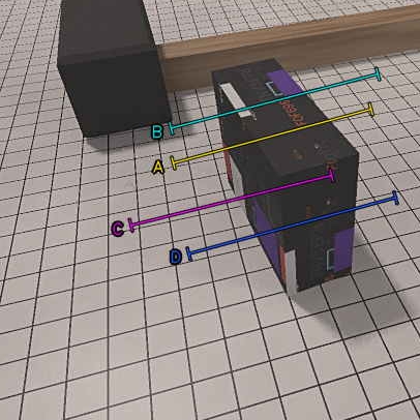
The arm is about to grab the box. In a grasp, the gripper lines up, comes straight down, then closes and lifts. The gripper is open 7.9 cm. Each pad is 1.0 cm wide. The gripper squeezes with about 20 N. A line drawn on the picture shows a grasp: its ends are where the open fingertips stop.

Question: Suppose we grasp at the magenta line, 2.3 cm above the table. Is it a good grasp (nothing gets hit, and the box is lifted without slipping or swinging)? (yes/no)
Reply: yes
